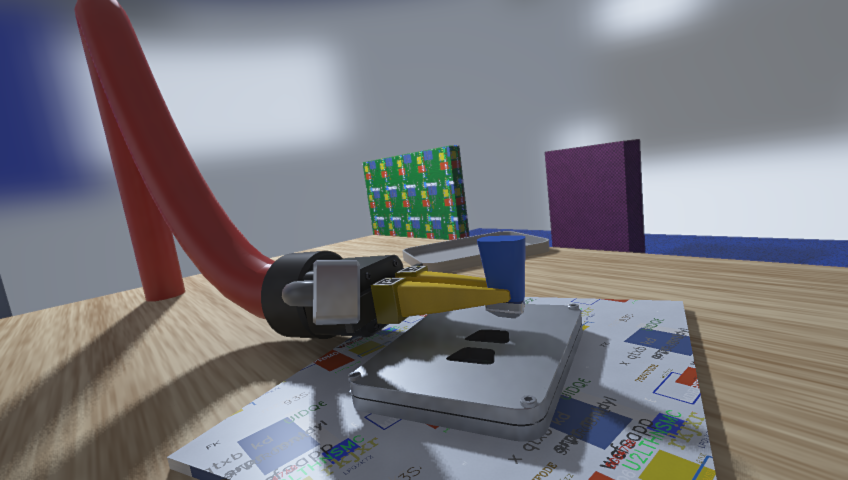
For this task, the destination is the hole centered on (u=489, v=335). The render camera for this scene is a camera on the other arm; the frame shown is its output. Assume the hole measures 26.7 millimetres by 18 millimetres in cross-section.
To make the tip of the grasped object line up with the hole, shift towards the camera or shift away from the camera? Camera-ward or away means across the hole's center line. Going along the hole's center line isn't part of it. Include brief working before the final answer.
Tip at (509,315), hole at (489,335)
Gap along the axis ≈ 8.3 mm
Pushed straight in, it lands at (510,328)
Its miss has a component of 5.8 px away from the camera
Scale that way ≈ 0.65 px/mm
Offset = 5.8 / 0.65 = 8.9 mm
Answer: towards
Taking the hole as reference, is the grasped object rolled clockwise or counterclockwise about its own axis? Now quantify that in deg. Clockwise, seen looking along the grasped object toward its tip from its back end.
clockwise, 8°
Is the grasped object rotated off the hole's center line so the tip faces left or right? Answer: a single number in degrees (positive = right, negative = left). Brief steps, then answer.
Tip at (509,315)
30 mm back along its center line: (503,267)
If it were straight, that would be at (504,266)
The difference has a component of 0.4 px left
At about 1.73 px/mm, that's 0.4 / 1.73 = 0.2 mm
Its back end leans asin(0.2 / 30) = 0° that way
Answer: 0
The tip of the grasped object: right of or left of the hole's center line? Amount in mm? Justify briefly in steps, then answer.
Tip at (509,315), hole at (489,335)
Gap along the axis ≈ 8.3 mm
Pushed straight in, it lands at (510,328)
Its miss has a component of 21.2 px right
Scale that way ≈ 1.7 px/mm
Offset = 21.2 / 1.7 = 12.5 mm
Answer: right, 12.5 mm
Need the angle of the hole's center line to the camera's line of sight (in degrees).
67°
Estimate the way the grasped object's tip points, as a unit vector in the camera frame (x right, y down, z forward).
[0.14, 0.97, 0.18]
